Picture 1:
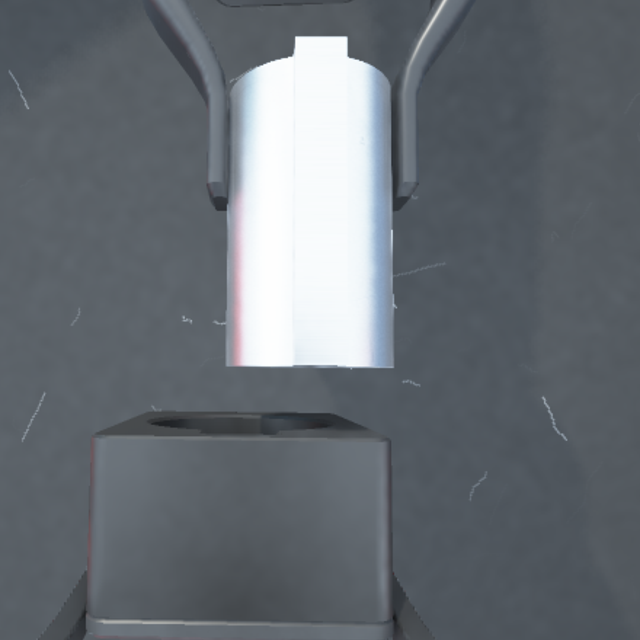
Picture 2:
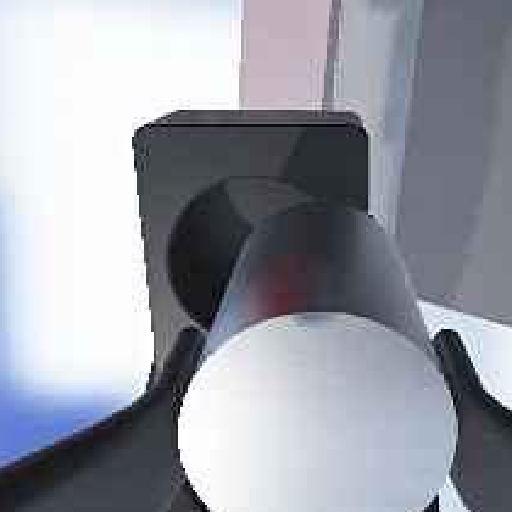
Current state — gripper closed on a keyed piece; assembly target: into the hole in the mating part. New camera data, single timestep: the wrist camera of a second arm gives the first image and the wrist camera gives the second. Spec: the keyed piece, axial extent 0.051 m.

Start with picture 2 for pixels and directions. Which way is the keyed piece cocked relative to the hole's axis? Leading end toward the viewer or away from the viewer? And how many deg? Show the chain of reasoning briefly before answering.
If it were straight, the keyed piece would be seen about 20° from end-on
It's seen about 20° from end-on
Its tail end leans 20 - 20 = 0°
Answer: 0 degrees
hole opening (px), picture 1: (240, 421)
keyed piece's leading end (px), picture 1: (308, 367)
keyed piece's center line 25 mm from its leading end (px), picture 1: (308, 233)
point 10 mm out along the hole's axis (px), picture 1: (241, 367)
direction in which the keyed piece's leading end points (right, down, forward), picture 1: [-0.01, 1.00, -0.08]
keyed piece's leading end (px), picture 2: (321, 284)
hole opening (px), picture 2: (256, 264)
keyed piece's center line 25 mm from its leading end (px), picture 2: (320, 342)
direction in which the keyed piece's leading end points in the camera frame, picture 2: [-0.04, -0.35, 0.94]
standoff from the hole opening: 10.1 mm
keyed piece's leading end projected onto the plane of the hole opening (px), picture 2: (321, 267)
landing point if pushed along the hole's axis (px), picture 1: (308, 422)
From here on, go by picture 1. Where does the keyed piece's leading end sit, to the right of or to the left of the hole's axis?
right
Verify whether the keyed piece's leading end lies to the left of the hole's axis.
no
